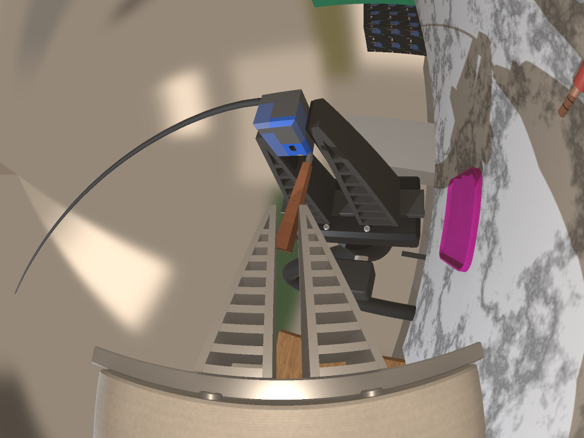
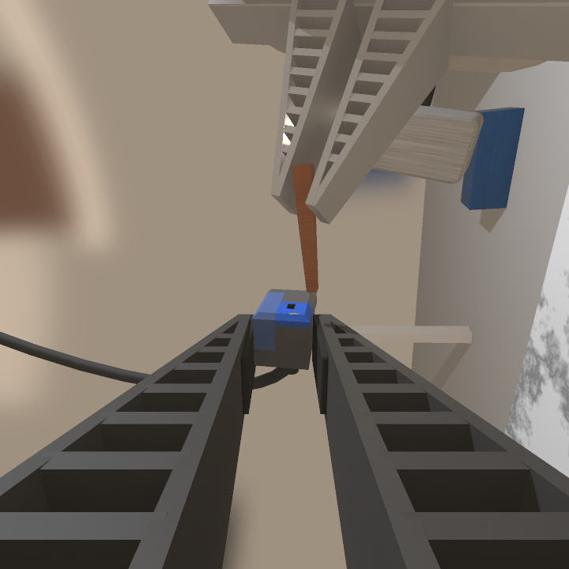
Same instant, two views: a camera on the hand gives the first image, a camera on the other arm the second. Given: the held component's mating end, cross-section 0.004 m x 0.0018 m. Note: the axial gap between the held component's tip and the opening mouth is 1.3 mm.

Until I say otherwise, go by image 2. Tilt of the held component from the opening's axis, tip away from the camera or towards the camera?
Towards
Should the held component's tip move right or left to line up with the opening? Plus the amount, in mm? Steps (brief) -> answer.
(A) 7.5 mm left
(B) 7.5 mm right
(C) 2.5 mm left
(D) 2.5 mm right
Tip at (313, 307), opening at (291, 306)
Gap along the axis ≈ 1.3 mm
Pushed straight in, it lands at (313, 310)
Its miss has a component of 22.8 px right
Scale that way ≈ 3.03 px/mm
Offset = 22.8 / 3.03 = 7.5 mm
So: A
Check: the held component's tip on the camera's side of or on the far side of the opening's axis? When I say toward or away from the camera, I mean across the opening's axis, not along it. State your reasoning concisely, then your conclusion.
Image 2: tip at (313, 307), opening at (291, 306)
Image 1: tip at (310, 153), opening at (292, 148)
Let g be the gap along the axis, d the offset away from image 2's camera, and s the offset to the right in image 2
s ≈ 7.5 mm
In image 2 it looks -0.3 mm out along the axis: 0.92 g + 0.38 d - 0.01 s = -0.3
In image 1 it looks 0.7 mm out along the axis: 0.86 g - 0.44 d - 0.27 s = 0.7
Solving: g = 1.3 mm, d = -3.7 mm
So: Camera's side
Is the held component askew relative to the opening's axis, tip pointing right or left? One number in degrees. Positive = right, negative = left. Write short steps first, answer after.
Tip at (313, 307)
30 mm back along its center line: (306, 213)
If it were straight, that would be at (316, 213)
The difference has a component of 9.2 px left
At about 3.36 px/mm, that's 9.2 / 3.36 = 2.7 mm
Its back end leans asin(2.7 / 30) = 5° that way, so its tip points right
So: 5
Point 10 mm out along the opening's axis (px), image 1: (288, 167)
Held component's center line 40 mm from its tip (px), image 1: (285, 240)
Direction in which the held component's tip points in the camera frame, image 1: [0.28, -0.93, 0.23]
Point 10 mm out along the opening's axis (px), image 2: (291, 277)
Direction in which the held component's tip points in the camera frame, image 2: [0.09, 0.96, 0.27]
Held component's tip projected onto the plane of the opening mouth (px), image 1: (311, 151)
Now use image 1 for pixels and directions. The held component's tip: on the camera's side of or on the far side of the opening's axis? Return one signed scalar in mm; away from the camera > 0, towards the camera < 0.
-0.4
